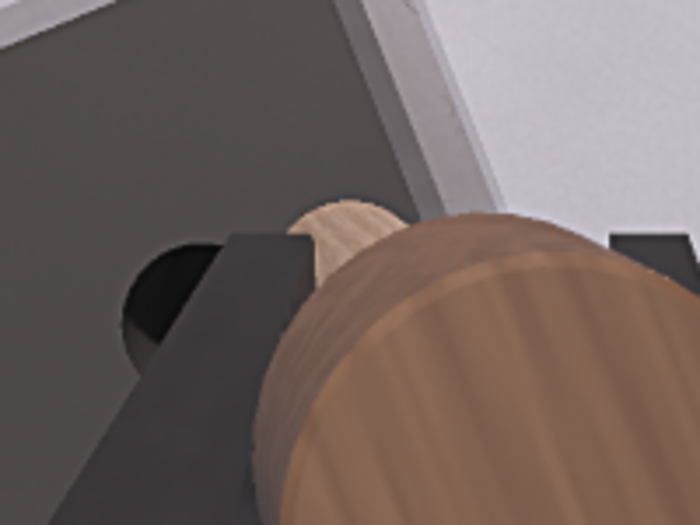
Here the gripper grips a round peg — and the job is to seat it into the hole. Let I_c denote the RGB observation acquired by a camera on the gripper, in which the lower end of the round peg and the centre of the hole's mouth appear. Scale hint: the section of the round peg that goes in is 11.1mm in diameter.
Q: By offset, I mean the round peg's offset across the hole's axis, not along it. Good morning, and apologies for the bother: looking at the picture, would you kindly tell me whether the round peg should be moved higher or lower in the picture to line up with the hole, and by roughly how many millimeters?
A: Lower, by 6.1 mm

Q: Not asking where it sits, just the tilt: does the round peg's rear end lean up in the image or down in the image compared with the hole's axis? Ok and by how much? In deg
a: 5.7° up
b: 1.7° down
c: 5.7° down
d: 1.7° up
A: d

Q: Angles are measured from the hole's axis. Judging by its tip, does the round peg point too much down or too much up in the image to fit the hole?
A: down

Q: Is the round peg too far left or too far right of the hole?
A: right

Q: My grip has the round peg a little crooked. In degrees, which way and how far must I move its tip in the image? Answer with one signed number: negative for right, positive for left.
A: -10.8°

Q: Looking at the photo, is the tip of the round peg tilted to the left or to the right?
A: To the left.

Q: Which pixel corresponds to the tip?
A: (347, 281)

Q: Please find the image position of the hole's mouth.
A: (200, 322)

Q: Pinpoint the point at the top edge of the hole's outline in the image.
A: (201, 242)

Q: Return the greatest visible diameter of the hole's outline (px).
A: 161 px

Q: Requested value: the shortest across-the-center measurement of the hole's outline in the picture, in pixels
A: 156 px

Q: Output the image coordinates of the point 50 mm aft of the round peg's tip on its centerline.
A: (436, 389)

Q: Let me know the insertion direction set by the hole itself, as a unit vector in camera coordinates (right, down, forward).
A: [0.00, 0.10, 0.99]

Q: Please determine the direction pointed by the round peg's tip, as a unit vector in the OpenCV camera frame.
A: [-0.19, 0.13, 0.97]

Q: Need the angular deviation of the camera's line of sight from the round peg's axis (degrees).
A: 8.1°

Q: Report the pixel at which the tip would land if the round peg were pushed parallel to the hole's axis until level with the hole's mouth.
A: (373, 243)
